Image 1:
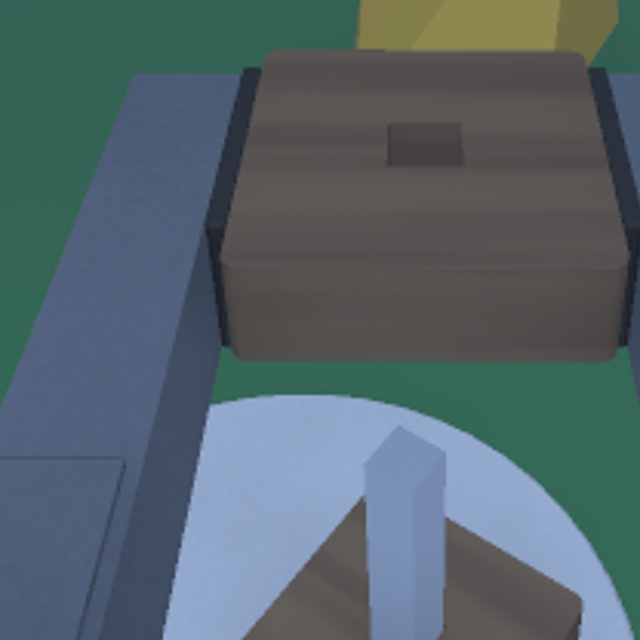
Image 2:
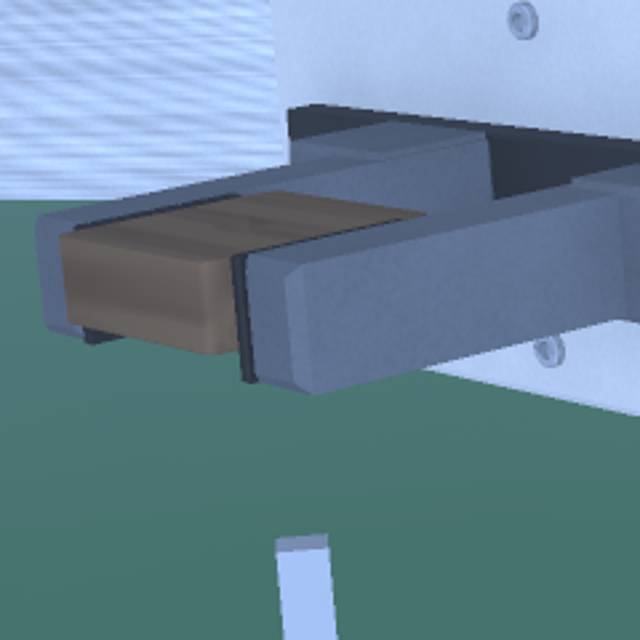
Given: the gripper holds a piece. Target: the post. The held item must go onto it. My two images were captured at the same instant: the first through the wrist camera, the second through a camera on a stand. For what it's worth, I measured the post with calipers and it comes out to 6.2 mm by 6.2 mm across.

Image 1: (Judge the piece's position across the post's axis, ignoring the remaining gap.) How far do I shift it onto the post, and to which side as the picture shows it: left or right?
2.1 mm to the left
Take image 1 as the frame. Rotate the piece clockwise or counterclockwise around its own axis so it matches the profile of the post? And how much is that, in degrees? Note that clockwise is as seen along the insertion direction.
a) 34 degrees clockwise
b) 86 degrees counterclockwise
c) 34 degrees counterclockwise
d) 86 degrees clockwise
a
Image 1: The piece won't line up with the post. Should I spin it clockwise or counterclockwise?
Spin it 34° clockwise.
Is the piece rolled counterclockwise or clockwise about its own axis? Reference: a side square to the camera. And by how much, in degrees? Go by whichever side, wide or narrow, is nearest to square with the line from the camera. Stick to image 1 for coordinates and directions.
0 degrees
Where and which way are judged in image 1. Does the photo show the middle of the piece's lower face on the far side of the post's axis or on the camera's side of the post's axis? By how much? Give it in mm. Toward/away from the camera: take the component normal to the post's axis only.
far side, 3.0 mm
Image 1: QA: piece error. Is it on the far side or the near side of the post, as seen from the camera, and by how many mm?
Far side, 3.0 mm
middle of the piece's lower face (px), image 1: [424, 234]
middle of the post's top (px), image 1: [405, 457]
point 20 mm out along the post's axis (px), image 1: [403, 320]
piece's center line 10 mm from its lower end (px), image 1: [424, 149]
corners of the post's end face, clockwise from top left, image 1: [397, 424], [445, 451], [412, 493], [363, 464]
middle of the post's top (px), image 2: [301, 543]
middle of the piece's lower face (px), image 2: [249, 313]
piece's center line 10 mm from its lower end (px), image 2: [241, 228]
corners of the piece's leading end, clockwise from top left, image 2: [62, 323], [283, 274], [440, 303], [211, 357]
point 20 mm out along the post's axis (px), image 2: [286, 377]
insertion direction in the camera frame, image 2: [0.09, 0.98, 0.16]
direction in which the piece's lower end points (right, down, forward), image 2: [0.10, 0.98, 0.15]
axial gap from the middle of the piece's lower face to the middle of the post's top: 28.1 mm
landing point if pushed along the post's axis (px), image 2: [271, 546]
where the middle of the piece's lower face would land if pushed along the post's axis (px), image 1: [424, 434]
